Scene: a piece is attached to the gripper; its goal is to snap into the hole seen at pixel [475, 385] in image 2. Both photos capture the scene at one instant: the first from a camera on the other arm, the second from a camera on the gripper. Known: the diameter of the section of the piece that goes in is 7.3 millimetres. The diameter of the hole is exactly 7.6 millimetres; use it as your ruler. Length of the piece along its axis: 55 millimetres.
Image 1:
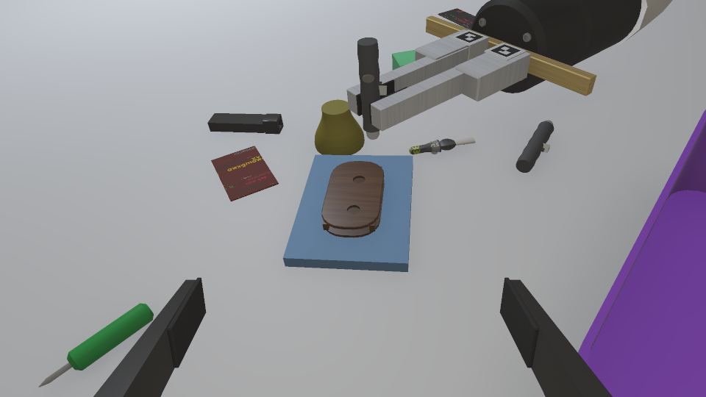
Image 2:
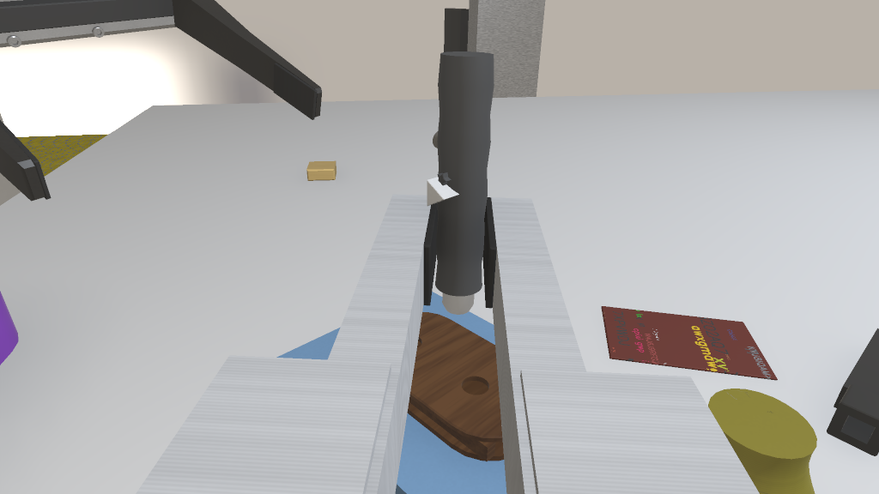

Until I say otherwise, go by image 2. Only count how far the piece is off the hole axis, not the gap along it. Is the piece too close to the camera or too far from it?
Too close
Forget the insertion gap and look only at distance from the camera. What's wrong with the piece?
Too close to the camera.
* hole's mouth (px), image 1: (359, 179)
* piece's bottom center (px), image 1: (373, 136)
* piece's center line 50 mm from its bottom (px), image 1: (367, 51)
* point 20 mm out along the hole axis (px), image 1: (356, 152)
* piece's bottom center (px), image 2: (457, 307)
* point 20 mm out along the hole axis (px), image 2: (478, 323)
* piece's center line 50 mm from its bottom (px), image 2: (466, 82)
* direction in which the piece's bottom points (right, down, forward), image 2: [-0.02, 0.90, 0.44]
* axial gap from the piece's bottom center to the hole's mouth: 29.9 mm
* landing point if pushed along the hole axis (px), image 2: (454, 406)
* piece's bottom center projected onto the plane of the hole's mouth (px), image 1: (375, 178)
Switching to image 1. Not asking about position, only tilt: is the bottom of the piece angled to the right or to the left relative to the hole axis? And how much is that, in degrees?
0°
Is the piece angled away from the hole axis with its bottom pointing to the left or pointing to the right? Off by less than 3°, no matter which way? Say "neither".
neither
